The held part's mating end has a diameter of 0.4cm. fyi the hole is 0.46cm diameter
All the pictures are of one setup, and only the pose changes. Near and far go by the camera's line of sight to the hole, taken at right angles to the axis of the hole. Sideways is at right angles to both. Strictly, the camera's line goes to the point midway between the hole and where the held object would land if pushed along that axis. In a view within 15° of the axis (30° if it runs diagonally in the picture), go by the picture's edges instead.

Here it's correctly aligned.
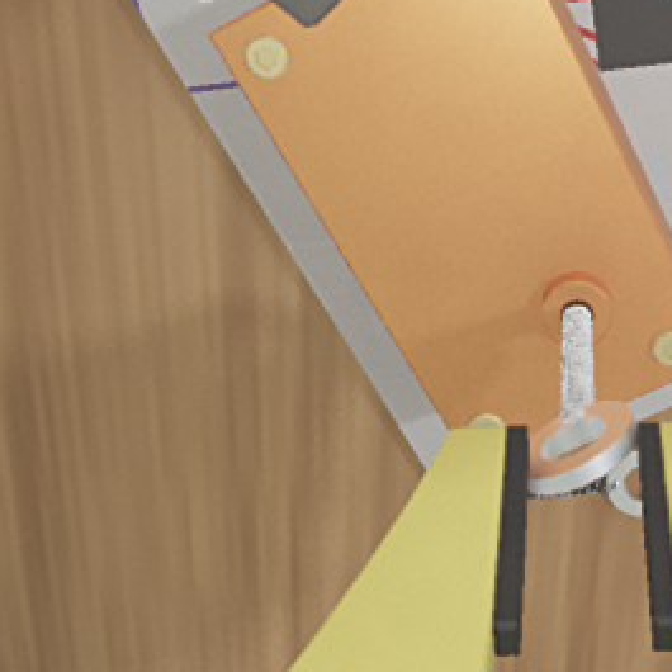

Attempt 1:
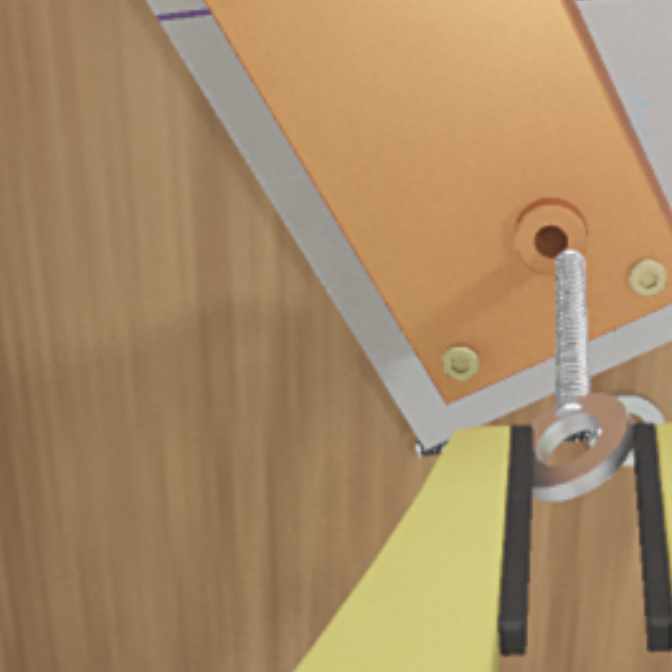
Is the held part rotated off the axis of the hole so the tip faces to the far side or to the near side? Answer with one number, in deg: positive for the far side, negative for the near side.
-13
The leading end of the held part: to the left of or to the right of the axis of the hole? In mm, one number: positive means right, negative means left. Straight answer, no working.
3
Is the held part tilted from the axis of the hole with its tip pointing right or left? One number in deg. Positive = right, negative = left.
-1
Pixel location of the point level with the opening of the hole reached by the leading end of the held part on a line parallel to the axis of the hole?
(570,254)
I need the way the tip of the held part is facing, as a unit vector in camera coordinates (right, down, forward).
[-0.05, -0.64, 0.77]

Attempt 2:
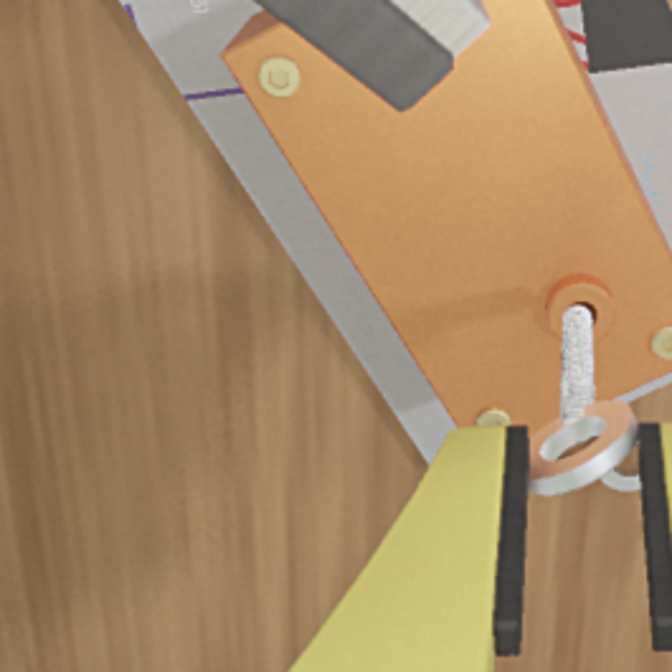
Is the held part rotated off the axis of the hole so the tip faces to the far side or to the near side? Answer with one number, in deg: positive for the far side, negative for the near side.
4
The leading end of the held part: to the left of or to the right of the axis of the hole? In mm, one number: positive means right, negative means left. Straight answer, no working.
-1
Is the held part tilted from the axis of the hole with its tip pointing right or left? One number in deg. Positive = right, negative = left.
4
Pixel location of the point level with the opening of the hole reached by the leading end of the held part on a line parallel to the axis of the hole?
(572,294)
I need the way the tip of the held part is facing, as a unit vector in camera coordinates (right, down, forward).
[-0.04, -0.45, 0.89]

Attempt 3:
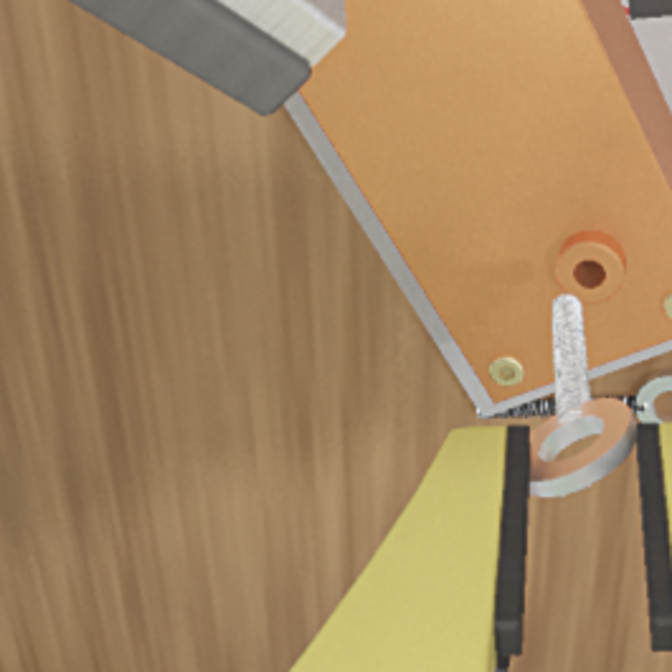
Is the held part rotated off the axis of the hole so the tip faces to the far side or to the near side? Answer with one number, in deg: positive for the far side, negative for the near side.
7
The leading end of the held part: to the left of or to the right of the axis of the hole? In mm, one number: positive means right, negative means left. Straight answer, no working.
-2
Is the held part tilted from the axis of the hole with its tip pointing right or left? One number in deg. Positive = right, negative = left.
-7
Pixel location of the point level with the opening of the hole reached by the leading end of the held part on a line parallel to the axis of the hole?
(574,270)
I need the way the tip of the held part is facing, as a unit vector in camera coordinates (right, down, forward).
[-0.07, -0.49, 0.87]

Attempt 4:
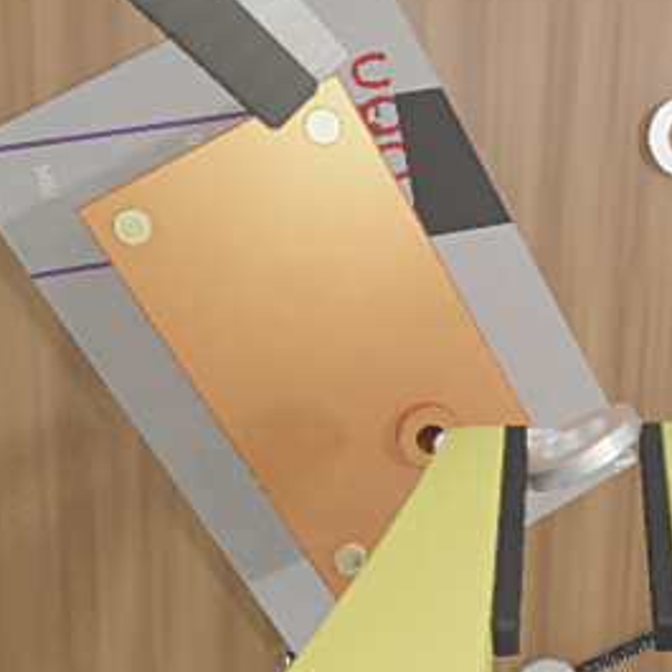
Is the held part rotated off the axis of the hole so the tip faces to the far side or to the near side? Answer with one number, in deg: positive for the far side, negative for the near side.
7
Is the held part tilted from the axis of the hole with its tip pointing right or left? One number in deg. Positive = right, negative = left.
-19
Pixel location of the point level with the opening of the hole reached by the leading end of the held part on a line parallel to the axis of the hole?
(429,411)
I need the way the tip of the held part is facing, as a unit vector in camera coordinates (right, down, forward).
[-0.51, 0.01, 0.86]

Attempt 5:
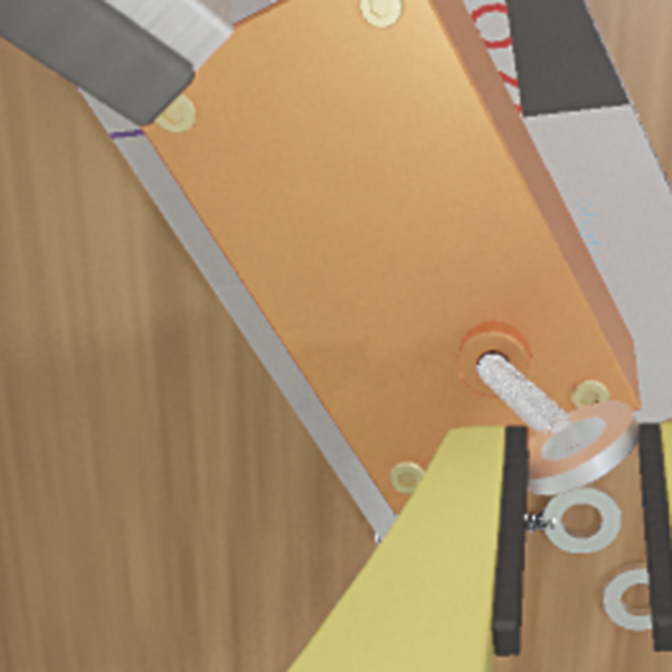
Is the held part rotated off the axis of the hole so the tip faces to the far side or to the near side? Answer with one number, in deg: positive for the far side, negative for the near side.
13
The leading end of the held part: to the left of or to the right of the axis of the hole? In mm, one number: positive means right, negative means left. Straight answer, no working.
0
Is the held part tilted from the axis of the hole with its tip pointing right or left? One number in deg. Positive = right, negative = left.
-16
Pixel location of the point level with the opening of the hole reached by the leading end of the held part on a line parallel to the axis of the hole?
(491,365)
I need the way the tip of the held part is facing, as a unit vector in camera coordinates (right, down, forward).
[-0.35, -0.28, 0.90]

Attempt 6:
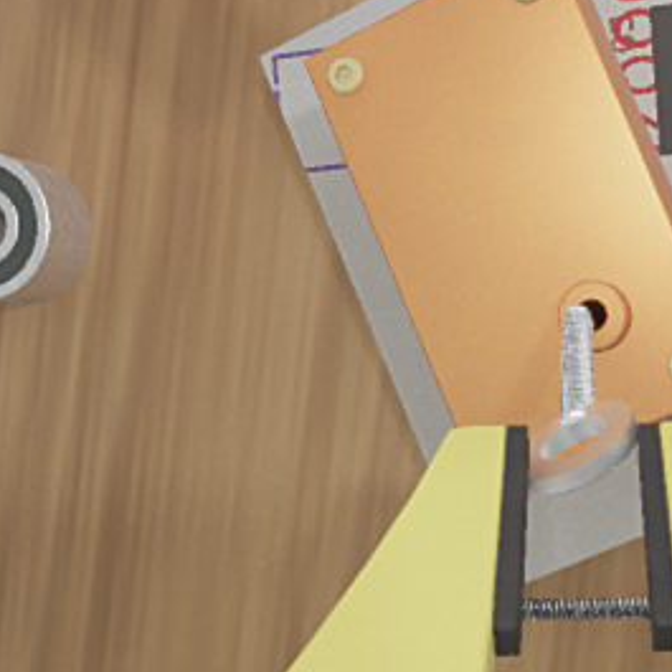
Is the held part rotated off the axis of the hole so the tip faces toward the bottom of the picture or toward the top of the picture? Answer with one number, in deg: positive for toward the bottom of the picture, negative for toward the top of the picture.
-24
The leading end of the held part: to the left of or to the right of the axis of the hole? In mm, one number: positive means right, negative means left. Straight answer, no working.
-1
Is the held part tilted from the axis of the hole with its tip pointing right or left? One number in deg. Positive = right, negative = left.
-12
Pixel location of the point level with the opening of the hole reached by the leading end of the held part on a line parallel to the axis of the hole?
(581,319)
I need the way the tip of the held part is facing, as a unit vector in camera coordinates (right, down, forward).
[-0.04, -0.45, 0.89]

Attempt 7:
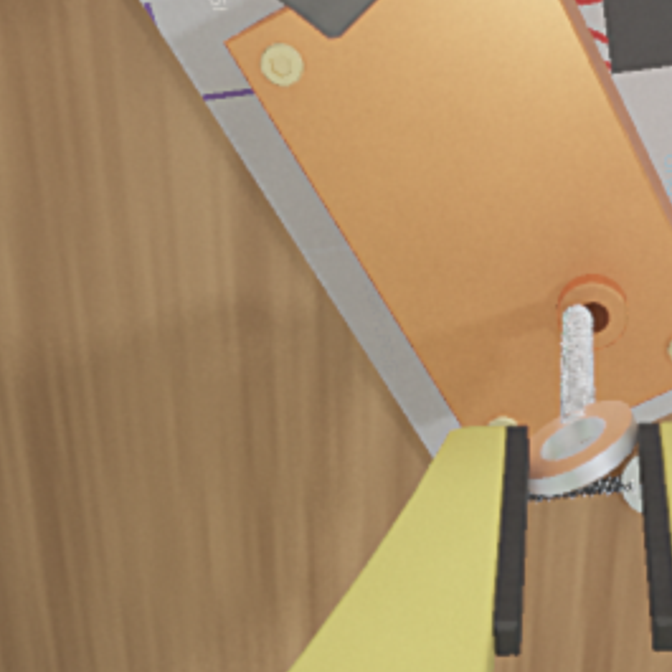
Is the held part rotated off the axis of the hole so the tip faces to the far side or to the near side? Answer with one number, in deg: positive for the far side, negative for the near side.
0
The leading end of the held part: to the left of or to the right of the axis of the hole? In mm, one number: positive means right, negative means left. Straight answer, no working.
-2
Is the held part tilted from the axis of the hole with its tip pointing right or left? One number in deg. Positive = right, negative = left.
0
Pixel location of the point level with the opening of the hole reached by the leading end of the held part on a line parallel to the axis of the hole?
(577,314)
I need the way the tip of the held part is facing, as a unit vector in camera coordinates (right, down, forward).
[-0.04, -0.45, 0.89]
